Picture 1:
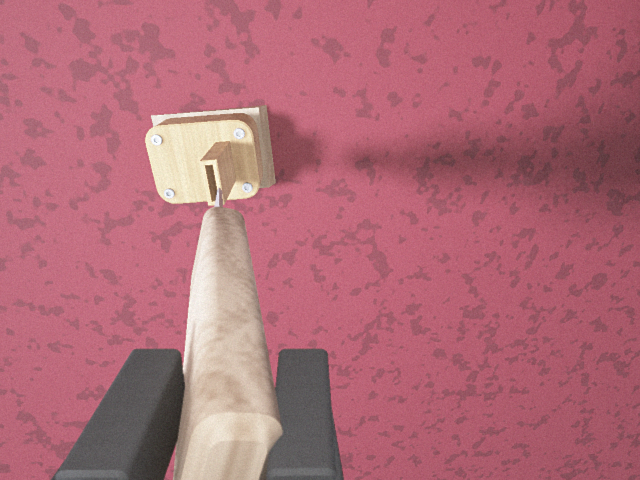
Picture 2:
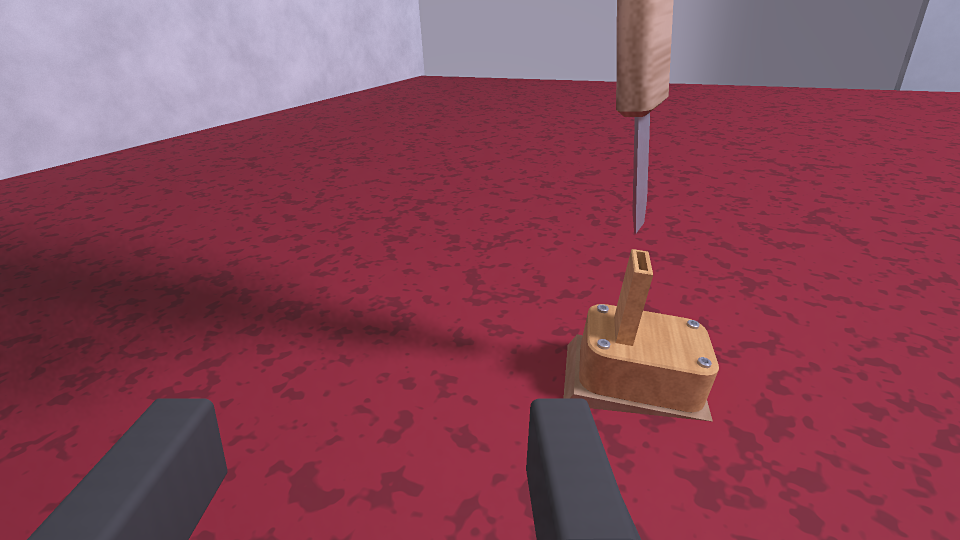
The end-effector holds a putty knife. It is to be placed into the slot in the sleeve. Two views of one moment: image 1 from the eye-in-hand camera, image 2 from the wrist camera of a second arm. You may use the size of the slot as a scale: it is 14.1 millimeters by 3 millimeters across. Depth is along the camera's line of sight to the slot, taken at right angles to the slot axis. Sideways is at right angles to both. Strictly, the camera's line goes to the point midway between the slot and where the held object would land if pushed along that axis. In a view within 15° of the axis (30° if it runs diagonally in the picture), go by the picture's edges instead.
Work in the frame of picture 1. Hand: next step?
Swing the putty knife's back end 9° left and 7° away from the camera, pivoting on its tip. Turn it 21° counterclockwise, as seen from its back end. Move the putty knife 4.1 mm left. Then slide it straight in.

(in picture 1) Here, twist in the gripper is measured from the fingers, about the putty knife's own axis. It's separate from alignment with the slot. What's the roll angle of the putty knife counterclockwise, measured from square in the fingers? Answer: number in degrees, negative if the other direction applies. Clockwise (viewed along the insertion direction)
-15
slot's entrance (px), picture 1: (212, 183)
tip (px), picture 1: (216, 200)
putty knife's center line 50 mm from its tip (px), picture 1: (218, 265)
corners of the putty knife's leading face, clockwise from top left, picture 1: (218, 187), (220, 187), (214, 212), (213, 212)
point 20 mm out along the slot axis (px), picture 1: (199, 203)
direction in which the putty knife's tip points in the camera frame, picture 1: [-0.22, -0.40, 0.89]
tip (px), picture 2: (639, 228)
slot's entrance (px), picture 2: (642, 260)
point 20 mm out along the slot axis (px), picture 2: (656, 206)
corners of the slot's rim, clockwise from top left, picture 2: (636, 251), (644, 252), (648, 271), (639, 269)
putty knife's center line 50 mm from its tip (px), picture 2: (643, 71)
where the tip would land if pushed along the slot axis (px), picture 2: (632, 255)
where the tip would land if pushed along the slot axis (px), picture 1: (222, 189)
